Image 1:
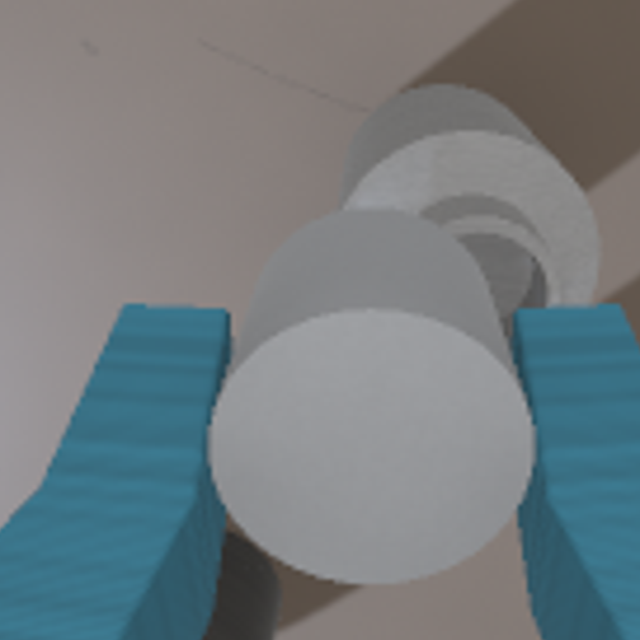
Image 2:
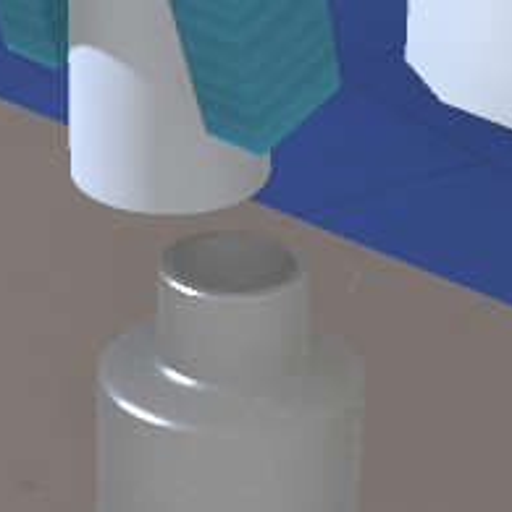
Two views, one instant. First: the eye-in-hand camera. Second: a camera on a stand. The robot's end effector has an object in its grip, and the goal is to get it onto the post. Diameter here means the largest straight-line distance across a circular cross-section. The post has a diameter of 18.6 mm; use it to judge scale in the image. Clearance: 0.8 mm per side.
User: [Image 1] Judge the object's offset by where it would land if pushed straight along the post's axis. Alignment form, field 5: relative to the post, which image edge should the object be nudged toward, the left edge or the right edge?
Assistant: Right edge
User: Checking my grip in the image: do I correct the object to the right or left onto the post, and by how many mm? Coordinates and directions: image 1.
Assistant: Right, 11.3 mm
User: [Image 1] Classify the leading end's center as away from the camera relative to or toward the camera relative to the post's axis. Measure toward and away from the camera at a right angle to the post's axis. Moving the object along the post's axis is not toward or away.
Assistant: toward
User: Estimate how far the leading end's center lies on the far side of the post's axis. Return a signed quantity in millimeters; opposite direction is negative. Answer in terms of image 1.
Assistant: -2.2
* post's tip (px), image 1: (478, 298)
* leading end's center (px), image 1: (371, 319)
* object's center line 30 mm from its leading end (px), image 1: (371, 454)
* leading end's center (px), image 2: (170, 171)
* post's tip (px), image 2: (234, 263)
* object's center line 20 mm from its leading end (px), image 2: (170, 19)
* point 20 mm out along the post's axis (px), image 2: (238, 112)
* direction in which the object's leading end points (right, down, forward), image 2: [0.00, 0.82, 0.57]
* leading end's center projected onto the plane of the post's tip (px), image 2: (168, 231)
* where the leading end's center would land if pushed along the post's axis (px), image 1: (371, 295)
